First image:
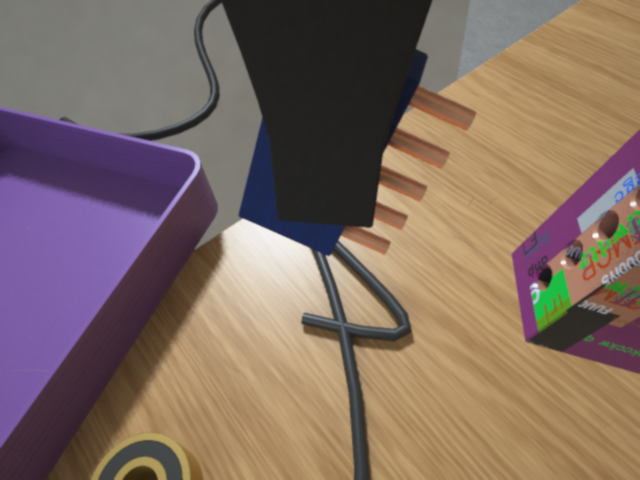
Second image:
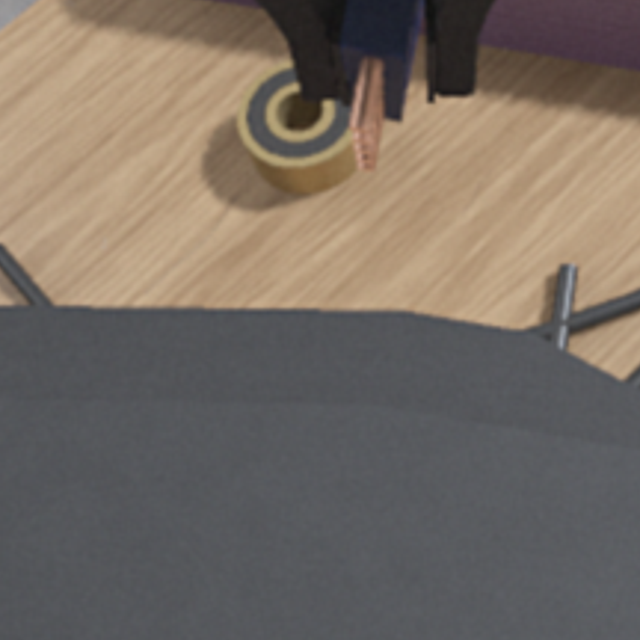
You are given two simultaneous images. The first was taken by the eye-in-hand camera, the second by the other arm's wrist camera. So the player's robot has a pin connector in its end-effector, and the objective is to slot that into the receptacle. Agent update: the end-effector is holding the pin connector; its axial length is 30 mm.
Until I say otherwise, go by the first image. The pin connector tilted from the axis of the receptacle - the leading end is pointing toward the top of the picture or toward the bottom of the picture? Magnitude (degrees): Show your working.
Leading end at x=423, y=193
10 mm back along its center line: x=371, y=170
If it were straight, that would be at x=369, y=176
The difference has a component of 6.3 px toward the top of the picture
At about 5.82 px/mm, that's 6.3 / 5.82 = 1.1 mm
Its rear end leans asin(1.1 / 10) = 6° that way, so its leading end points toward the bottom of the picture
So: 6 degrees down

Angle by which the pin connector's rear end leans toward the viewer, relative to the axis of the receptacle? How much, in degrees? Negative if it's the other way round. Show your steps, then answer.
If it were straight, the pin connector would be seen about 72° from end-on
It's seen about 80° from end-on
Its rear end leans 80 - 72 = 8° away from the viewer, so its leading end points toward the viewer
So: -8

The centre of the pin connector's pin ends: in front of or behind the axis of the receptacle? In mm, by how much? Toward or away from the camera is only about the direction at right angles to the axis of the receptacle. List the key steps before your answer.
The first image: leading end at x=423, y=193, receptacle at x=605, y=226
The second image: leading end at x=363, y=152, receptacle at x=322, y=327
Let g be the gap along the axis, d the offset away from the first image's camera, and s the offset downward in the first image
s ≈ 4.0 mm
In the first image it looks 27.8 mm out along the axis: 0.8 g + 0.6 d - 0.02 s = 27.8
In the second image it looks 5.9 mm across the axis (right is positive): 0.83 d - 0.55 s = 5.9
Solving: g = 27.5 mm, d = 9.8 mm
So: 9.8 mm behind

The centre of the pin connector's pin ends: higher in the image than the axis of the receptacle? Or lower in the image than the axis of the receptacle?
lower

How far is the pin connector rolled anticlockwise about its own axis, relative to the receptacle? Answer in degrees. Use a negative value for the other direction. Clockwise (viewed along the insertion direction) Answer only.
2

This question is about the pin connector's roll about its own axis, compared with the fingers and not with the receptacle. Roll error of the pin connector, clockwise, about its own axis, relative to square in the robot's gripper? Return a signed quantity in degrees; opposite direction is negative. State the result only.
-3
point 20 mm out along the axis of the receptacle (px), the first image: x=493, y=190
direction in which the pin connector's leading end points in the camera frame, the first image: [0.91, 0.40, 0.02]
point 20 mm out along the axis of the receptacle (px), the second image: x=324, y=190
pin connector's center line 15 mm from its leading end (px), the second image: x=380, y=56
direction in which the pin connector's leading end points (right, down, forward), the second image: [-0.18, 0.98, 0.01]
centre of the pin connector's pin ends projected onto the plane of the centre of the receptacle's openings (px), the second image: x=360, y=329
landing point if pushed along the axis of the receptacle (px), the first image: x=561, y=237

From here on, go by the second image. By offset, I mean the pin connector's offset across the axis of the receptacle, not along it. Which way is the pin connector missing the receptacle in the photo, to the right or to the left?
It's missing it to the right.

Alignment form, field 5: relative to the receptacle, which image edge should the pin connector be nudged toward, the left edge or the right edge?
Left edge
